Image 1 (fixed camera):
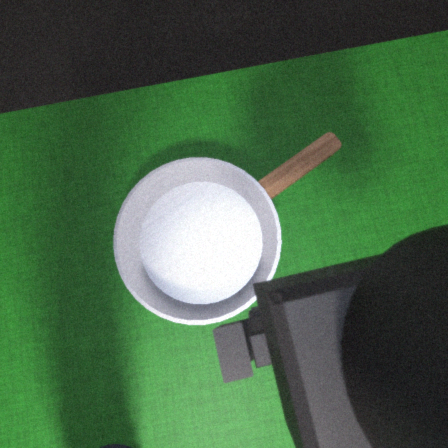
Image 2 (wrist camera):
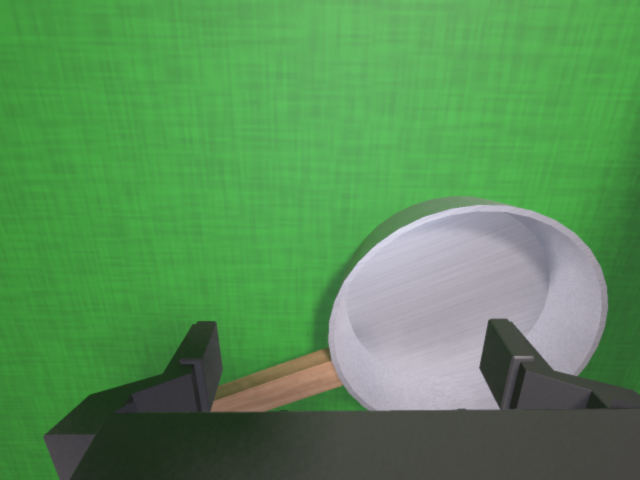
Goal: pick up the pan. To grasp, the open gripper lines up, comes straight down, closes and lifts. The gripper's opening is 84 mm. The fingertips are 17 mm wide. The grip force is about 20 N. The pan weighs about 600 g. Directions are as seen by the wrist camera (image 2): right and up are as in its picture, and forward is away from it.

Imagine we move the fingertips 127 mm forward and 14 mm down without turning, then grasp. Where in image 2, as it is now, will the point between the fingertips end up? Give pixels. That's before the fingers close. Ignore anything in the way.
(336, 317)

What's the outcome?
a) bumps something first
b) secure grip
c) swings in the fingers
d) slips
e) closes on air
c

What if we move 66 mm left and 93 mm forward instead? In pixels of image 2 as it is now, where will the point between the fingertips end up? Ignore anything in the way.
(216, 301)

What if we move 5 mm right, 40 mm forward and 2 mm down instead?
(356, 325)

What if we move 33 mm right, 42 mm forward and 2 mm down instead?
(422, 324)

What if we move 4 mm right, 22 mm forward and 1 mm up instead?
(358, 328)

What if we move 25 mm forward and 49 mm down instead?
(346, 456)

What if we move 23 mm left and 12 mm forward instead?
(281, 336)

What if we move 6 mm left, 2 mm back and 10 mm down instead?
(333, 379)

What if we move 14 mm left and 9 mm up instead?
(307, 318)
